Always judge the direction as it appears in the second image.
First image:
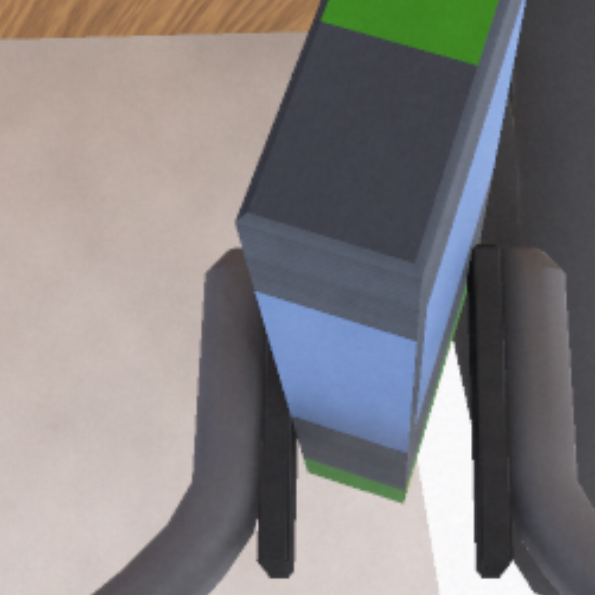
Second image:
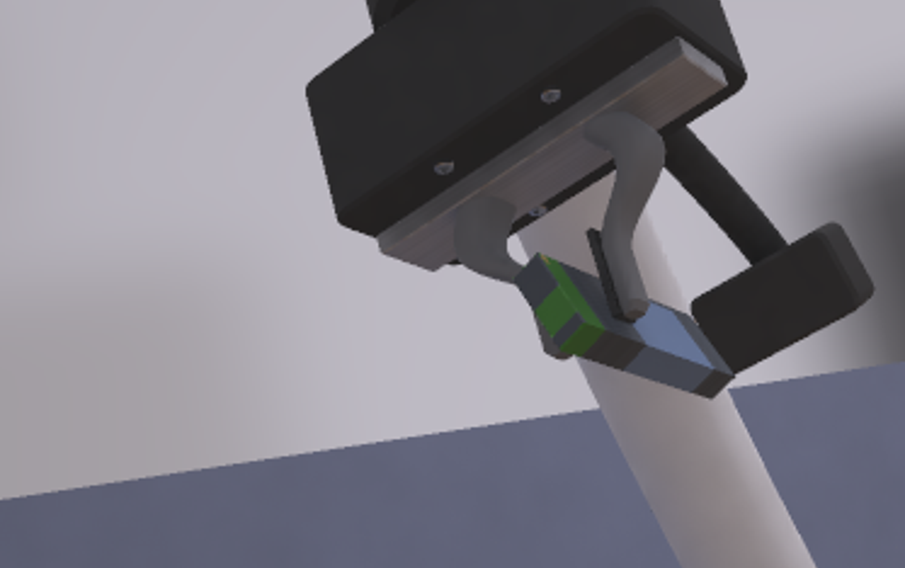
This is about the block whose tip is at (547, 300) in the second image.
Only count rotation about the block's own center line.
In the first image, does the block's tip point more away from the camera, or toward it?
Away

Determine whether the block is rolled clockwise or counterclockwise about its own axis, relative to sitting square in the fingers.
Counterclockwise

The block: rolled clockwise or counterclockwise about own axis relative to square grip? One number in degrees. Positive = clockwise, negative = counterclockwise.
-18
